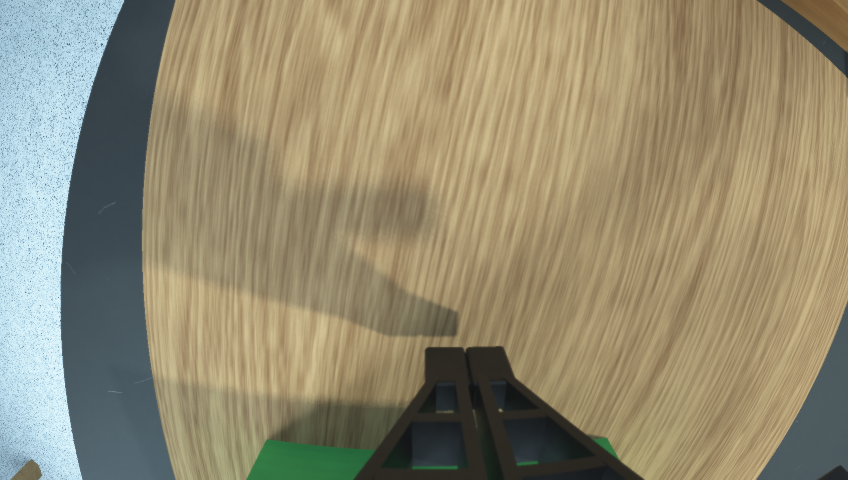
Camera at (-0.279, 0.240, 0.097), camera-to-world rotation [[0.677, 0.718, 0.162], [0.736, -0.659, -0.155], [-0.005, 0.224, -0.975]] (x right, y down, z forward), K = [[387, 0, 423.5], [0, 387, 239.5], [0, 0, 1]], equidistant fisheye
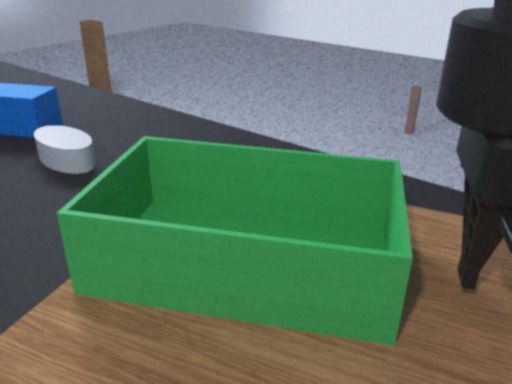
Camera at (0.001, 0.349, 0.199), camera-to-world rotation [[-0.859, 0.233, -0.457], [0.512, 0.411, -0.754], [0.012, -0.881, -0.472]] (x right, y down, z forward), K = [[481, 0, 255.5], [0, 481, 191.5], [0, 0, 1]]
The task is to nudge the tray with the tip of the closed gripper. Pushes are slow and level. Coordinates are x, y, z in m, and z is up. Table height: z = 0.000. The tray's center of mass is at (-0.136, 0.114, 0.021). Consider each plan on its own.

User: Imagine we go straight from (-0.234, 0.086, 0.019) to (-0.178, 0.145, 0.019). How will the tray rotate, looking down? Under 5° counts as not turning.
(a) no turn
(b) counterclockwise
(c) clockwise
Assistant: c

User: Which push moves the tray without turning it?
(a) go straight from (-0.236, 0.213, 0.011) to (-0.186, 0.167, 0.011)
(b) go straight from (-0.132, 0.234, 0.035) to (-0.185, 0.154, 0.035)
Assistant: (a)

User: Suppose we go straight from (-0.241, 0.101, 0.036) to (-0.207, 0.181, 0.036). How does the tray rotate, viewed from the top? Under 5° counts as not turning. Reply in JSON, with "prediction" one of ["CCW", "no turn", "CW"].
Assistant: {"prediction": "CW"}

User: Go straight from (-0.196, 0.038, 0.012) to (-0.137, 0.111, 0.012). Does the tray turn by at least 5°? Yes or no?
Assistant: No

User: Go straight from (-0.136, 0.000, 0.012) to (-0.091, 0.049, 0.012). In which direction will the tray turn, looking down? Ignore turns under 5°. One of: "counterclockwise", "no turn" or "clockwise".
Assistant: counterclockwise

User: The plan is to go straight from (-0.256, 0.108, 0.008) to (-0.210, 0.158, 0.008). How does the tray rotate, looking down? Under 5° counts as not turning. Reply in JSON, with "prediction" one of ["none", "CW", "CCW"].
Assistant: {"prediction": "CW"}

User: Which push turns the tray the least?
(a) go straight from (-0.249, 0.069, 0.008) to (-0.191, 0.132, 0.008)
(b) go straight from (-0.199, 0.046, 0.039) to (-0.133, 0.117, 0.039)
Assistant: (b)

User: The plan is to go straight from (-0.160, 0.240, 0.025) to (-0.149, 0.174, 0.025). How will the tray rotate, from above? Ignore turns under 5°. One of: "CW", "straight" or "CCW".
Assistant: CCW

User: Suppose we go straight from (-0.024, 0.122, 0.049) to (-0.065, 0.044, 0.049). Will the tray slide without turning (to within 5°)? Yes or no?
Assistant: No
